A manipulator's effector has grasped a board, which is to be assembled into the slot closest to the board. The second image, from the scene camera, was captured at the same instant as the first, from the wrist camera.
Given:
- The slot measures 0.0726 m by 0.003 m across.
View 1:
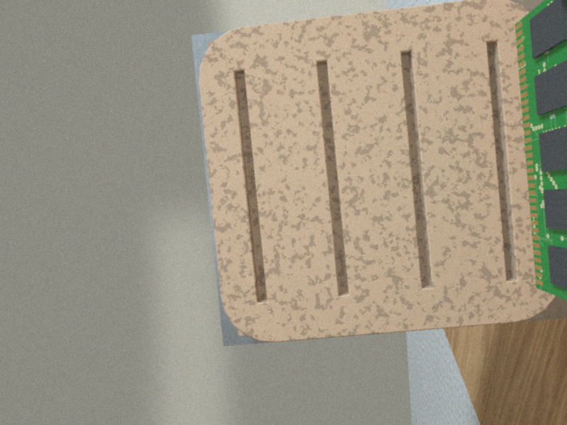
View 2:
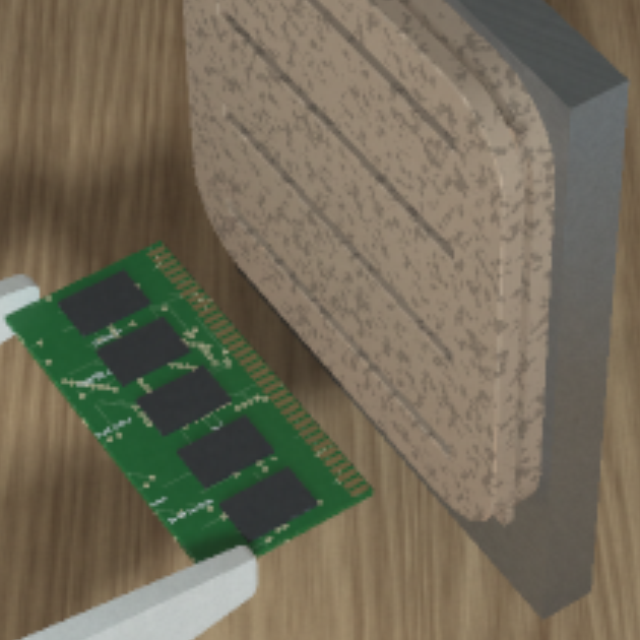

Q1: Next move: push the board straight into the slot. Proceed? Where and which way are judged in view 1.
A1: Yes. It's lined up and straight, so push it straight in.
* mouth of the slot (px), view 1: (502, 162)
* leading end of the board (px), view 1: (528, 157)
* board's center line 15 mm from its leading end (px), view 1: (558, 151)
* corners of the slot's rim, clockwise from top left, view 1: (487, 42), (497, 41), (517, 279), (507, 280)
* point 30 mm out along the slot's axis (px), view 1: (556, 152)
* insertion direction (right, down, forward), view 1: [0.05, -0.04, 1.00]
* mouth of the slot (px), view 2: (334, 324)
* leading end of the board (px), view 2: (263, 362)
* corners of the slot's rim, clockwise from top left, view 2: (228, 200), (448, 447), (448, 458), (229, 211)
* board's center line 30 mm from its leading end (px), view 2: (120, 436)
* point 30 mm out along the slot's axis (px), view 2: (194, 396)
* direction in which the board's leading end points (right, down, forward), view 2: [0.82, -0.39, 0.42]
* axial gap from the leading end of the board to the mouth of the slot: 15 mm
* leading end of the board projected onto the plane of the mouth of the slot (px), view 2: (334, 325)
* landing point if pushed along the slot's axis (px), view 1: (503, 161)
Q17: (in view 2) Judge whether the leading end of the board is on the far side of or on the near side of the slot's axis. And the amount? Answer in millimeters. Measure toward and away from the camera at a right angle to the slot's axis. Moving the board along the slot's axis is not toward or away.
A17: 0 mm
